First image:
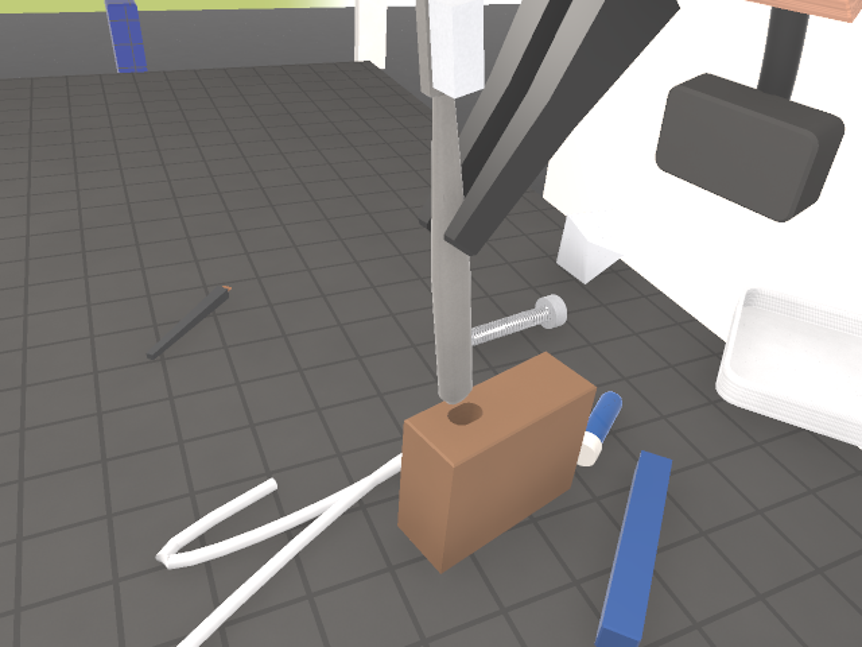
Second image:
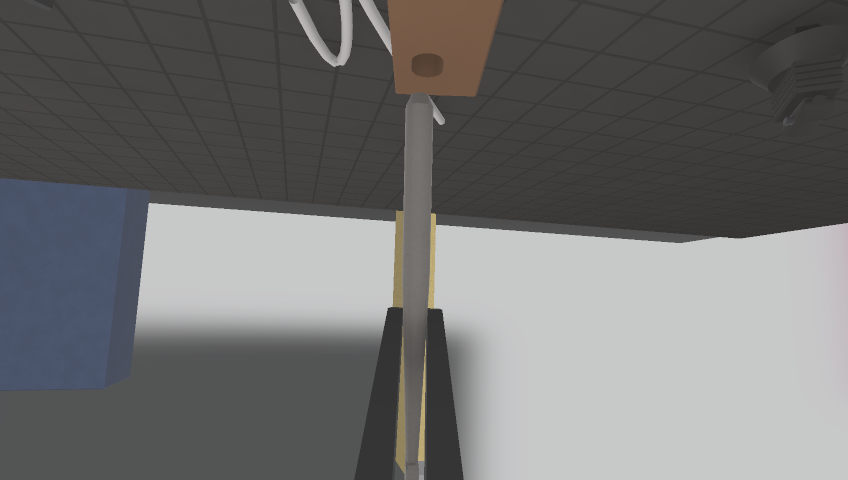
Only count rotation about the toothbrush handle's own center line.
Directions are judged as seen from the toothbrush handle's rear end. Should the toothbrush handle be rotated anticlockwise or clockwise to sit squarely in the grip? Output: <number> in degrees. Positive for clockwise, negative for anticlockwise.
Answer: -3
